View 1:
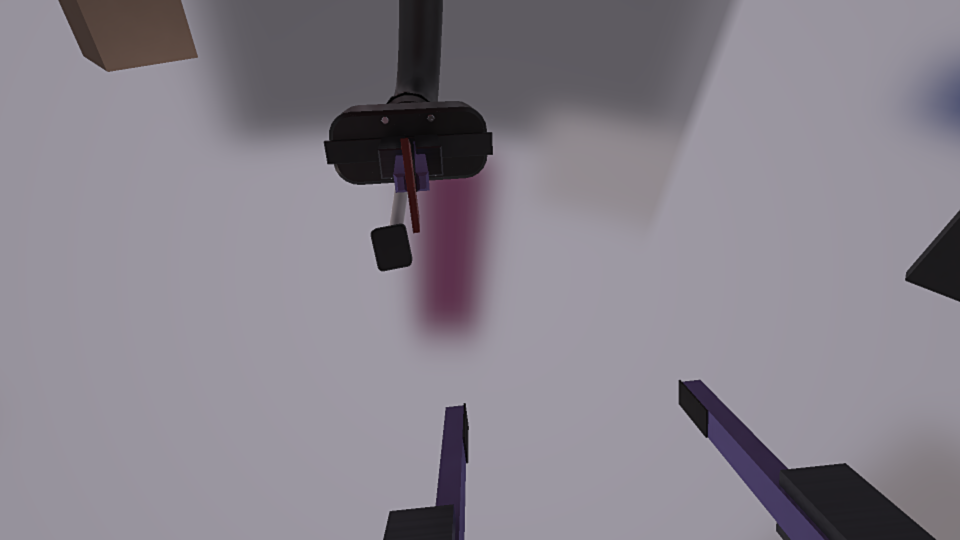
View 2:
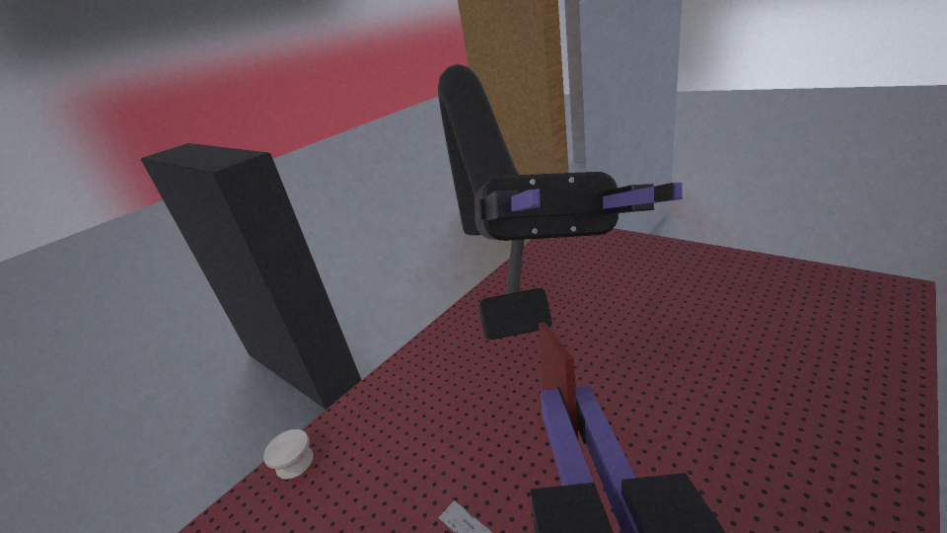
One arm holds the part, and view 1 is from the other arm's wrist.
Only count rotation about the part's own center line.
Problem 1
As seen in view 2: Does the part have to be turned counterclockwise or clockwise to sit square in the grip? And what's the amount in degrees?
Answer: Counterclockwise, 2 degrees
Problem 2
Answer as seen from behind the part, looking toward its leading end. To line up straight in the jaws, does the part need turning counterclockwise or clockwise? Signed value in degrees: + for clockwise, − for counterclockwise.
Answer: -2
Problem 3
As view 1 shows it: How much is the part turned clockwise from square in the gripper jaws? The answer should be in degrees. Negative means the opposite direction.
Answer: -2
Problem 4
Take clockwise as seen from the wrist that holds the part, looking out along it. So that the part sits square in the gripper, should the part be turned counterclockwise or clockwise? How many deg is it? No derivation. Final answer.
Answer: Counterclockwise, 2 degrees
